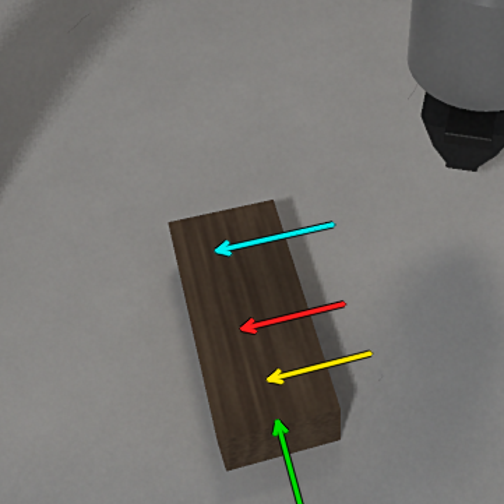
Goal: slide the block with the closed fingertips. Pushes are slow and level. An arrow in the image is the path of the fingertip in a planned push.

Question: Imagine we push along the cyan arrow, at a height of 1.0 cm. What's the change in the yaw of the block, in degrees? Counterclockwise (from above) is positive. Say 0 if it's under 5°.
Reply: 37
